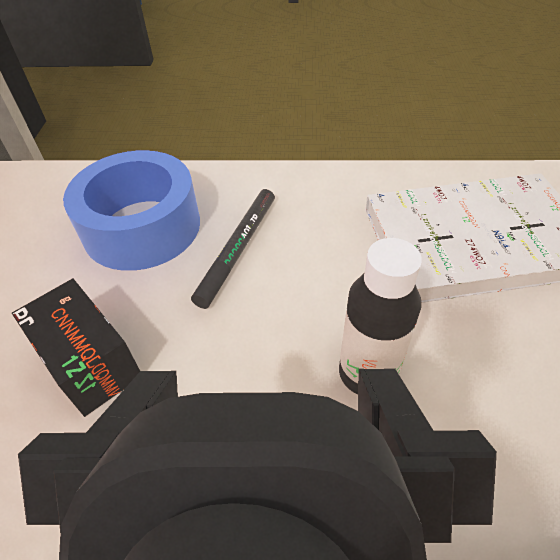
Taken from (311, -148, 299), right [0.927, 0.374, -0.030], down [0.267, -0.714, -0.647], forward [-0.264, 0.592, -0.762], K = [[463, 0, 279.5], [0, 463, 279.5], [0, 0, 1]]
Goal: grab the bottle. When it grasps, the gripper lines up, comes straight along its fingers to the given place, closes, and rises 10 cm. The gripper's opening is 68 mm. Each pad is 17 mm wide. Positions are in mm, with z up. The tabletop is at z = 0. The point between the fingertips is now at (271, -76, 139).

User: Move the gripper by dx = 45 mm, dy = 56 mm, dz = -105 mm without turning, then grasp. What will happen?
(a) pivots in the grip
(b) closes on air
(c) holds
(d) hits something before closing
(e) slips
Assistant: b

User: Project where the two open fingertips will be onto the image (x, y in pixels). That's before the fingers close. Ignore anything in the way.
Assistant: (325, 416) and (439, 415)

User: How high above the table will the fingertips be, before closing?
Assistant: 35 mm

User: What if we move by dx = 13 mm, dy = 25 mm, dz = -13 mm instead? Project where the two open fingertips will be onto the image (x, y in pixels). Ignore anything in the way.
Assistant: (239, 364) and (400, 363)

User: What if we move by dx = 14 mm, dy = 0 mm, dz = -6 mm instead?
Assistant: (213, 410) and (393, 408)

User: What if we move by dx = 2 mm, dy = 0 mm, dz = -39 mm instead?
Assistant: (198, 432) and (352, 431)

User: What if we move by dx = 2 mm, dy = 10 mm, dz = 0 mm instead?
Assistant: (194, 371) and (369, 369)

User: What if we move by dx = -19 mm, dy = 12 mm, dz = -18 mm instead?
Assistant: (162, 372) and (319, 370)

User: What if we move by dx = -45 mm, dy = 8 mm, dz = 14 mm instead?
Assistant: (80, 319) and (254, 317)

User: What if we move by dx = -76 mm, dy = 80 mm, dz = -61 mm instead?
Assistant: (156, 285) and (265, 284)

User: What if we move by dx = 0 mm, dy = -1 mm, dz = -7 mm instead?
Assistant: (180, 400) and (355, 399)
